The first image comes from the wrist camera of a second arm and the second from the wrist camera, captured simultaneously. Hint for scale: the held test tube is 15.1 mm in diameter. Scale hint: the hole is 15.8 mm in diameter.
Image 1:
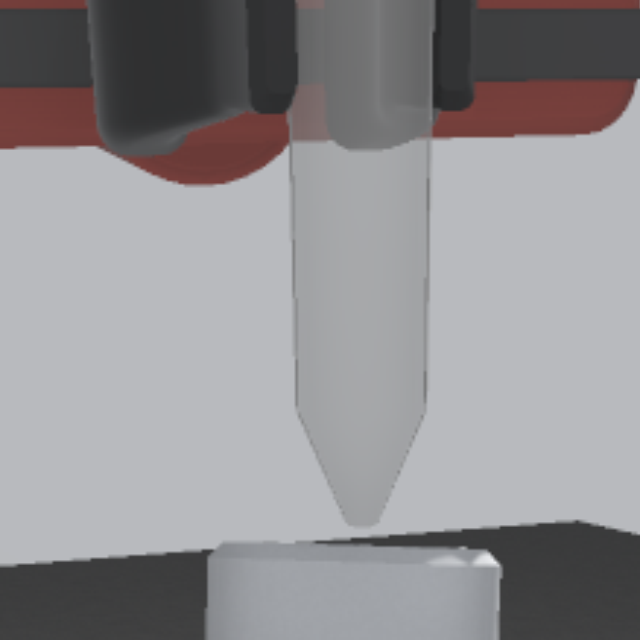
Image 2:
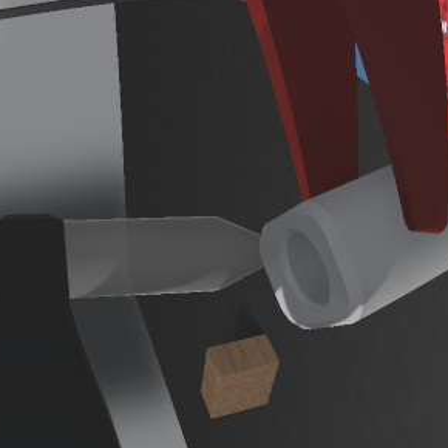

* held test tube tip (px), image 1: (361,522)
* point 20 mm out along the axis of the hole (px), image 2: (220,308)
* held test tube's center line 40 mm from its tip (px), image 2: (85,258)
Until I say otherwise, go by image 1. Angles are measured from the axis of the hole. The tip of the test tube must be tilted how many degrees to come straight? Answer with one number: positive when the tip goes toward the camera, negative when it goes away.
+18°
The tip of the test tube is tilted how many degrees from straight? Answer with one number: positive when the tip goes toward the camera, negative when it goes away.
-18°
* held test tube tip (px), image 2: (275,250)
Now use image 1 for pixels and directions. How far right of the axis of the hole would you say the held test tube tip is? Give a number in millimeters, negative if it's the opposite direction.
2.7
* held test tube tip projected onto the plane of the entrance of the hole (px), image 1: (361,545)
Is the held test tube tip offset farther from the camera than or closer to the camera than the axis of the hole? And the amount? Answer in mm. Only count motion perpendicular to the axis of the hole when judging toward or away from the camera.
closer, 6.4 mm
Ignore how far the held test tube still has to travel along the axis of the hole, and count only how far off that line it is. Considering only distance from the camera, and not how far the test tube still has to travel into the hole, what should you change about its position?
Move it farther from the camera
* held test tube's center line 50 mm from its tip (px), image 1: (359,55)
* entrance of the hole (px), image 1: (339,544)
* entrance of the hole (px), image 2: (303,271)
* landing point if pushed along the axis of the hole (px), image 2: (286,245)
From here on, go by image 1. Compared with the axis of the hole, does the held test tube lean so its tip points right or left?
right
